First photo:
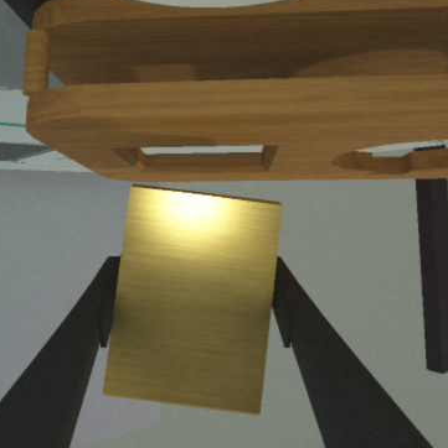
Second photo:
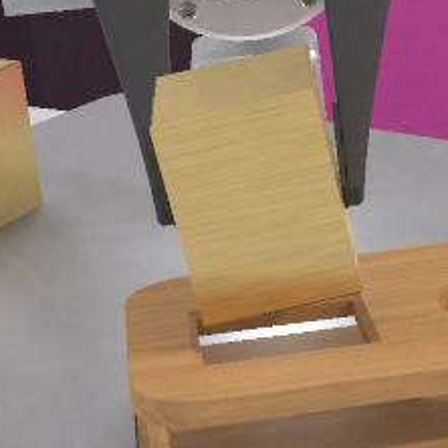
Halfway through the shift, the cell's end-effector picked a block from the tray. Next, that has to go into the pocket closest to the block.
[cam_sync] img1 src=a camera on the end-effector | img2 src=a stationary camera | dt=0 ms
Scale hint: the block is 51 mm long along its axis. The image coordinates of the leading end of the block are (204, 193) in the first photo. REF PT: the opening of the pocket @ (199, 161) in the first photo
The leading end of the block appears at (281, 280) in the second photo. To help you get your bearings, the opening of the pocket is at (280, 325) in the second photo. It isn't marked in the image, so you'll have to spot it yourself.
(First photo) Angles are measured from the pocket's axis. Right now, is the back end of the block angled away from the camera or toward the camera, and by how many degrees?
Away from the camera, 6 degrees
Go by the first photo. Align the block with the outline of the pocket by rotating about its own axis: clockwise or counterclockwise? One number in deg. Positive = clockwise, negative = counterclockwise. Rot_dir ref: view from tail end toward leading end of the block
-5
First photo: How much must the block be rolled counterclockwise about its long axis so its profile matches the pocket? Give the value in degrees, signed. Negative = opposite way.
+5
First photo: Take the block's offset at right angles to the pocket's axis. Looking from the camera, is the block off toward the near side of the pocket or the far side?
Near side
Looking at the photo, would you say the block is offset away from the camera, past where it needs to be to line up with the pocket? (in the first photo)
No
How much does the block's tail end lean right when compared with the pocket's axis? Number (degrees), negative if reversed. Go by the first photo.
-7
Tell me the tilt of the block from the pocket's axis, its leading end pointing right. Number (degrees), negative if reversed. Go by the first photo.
+7
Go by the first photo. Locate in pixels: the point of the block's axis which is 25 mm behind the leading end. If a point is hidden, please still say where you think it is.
(193, 282)
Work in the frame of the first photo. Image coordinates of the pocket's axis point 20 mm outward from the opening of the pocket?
(199, 229)
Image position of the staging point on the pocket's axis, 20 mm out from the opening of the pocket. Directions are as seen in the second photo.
(271, 246)
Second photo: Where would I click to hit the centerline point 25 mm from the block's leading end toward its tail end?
(257, 185)
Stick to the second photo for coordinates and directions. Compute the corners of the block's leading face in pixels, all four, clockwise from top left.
(209, 268), (350, 236), (359, 293), (208, 327)
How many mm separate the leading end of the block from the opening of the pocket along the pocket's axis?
10 mm
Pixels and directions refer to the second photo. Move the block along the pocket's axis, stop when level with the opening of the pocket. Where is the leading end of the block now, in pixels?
(286, 319)
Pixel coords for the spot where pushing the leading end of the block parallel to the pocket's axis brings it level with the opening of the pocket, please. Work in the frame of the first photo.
(204, 158)
